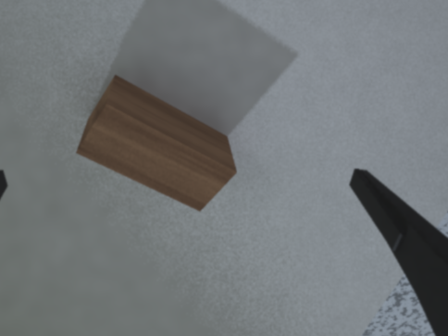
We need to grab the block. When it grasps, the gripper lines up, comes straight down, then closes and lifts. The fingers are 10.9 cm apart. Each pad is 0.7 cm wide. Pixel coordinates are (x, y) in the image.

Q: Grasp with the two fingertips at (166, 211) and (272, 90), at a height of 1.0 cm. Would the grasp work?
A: Yes.
